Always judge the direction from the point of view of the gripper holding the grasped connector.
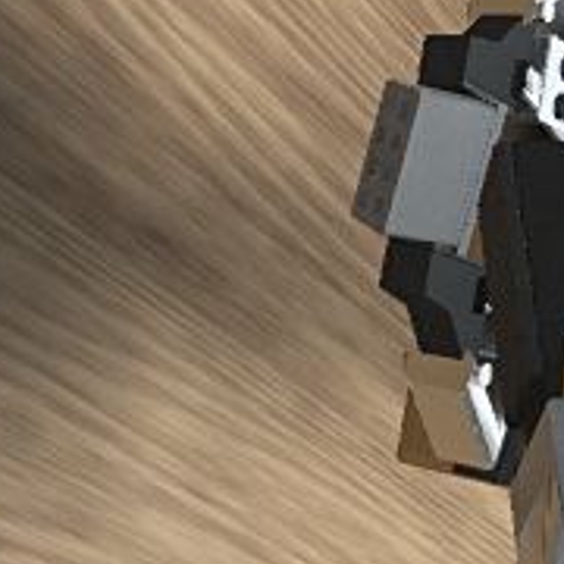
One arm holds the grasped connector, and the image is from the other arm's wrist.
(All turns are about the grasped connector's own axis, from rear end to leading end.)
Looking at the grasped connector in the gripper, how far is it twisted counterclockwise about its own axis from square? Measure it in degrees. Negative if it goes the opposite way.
15
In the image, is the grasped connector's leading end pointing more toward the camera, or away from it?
Toward
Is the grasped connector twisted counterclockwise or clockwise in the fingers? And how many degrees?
Counterclockwise, 15°
